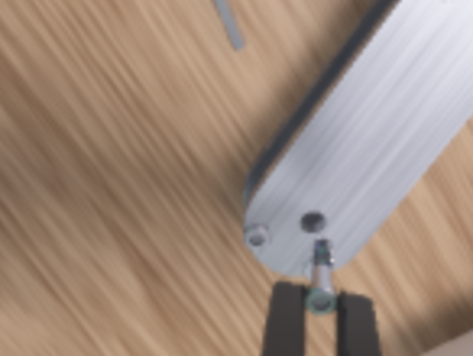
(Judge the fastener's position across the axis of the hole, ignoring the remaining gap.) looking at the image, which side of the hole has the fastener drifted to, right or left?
right

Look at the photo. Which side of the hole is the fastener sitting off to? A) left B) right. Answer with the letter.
B

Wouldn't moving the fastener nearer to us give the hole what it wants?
No

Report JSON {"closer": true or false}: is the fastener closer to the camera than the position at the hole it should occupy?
{"closer": true}

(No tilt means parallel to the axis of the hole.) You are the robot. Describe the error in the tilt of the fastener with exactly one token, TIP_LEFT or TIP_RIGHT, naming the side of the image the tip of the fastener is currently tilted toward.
TIP_RIGHT

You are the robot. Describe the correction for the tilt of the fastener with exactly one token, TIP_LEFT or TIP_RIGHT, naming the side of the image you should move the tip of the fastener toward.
TIP_LEFT
